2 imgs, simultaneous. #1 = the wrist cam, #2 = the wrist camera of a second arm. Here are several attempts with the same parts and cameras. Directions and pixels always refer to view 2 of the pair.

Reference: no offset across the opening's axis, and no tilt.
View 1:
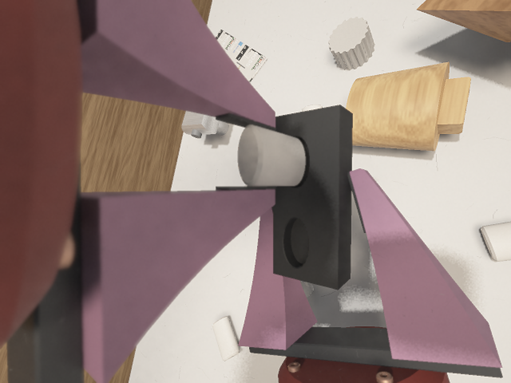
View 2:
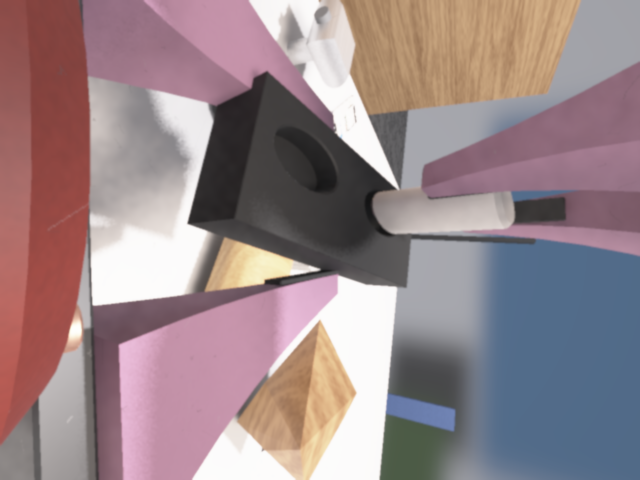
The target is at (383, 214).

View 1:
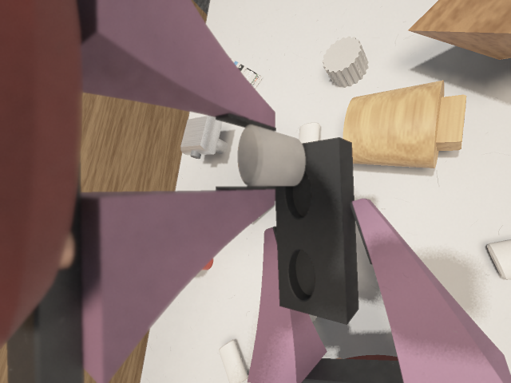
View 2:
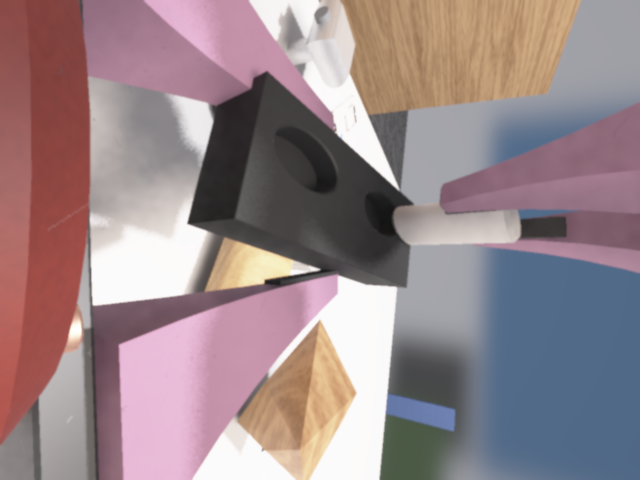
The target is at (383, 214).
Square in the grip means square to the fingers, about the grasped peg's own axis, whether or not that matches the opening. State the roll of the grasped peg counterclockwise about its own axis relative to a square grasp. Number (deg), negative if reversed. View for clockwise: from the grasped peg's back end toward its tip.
0

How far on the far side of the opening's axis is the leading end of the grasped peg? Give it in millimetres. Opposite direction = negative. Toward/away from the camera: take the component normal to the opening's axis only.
13

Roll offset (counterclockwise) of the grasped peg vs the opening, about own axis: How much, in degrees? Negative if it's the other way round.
-3

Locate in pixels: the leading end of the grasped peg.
(403, 226)

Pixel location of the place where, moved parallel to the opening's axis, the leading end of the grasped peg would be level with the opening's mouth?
(402, 226)

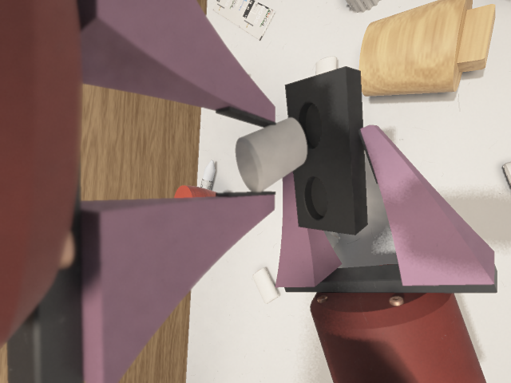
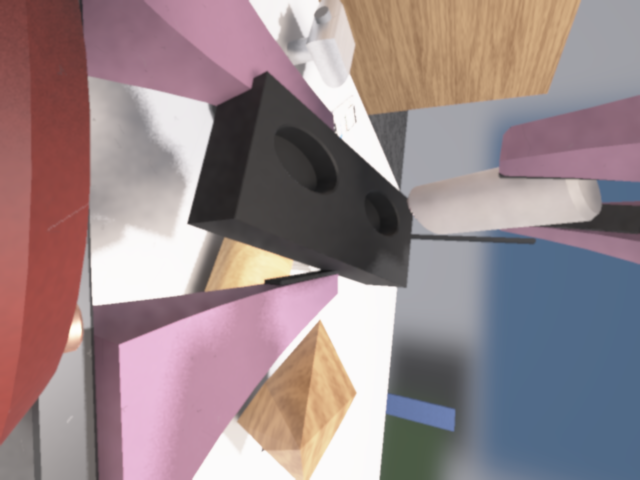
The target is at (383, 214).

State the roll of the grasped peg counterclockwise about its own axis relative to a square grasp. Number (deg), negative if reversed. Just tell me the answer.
0

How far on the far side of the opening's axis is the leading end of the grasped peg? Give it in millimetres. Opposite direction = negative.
-7

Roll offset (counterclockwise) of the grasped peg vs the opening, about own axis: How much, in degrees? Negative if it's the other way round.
0

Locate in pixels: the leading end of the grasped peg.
(428, 211)

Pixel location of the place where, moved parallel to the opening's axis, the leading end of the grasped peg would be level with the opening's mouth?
(372, 216)

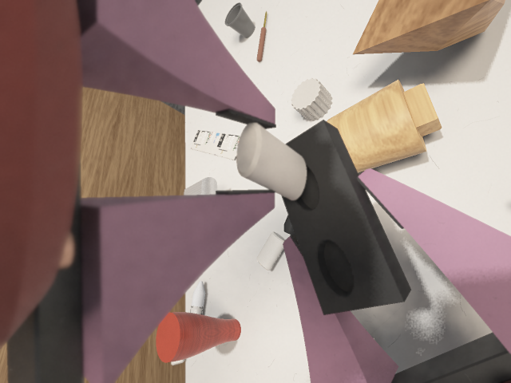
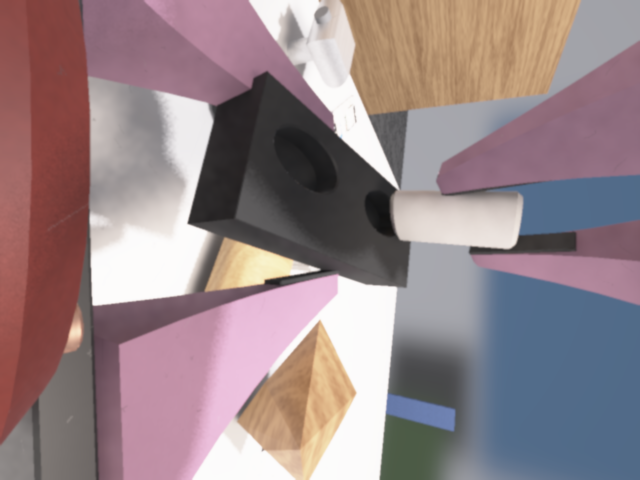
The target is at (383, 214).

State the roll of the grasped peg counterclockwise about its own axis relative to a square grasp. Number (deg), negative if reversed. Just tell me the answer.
8

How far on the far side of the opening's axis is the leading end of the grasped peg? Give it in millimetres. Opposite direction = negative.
4

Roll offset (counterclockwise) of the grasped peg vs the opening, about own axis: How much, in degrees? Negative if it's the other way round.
-18

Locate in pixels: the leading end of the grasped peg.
(396, 216)

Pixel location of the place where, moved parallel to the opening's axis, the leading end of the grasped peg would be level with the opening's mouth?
(389, 216)

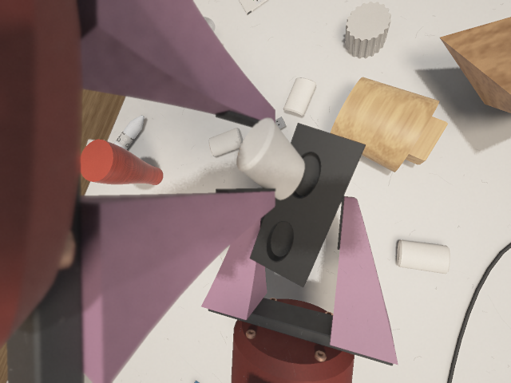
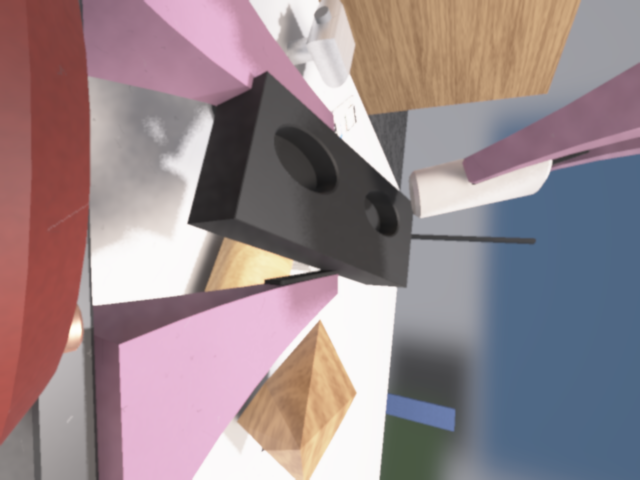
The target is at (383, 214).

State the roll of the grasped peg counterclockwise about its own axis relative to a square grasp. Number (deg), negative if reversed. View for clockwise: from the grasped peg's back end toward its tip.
-20

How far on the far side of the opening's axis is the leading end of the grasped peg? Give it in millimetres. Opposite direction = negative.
-1

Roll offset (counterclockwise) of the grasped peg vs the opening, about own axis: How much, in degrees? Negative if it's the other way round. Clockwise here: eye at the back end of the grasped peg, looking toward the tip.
0

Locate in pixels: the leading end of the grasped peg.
(412, 196)

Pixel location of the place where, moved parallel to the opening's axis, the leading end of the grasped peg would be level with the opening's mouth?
(381, 200)
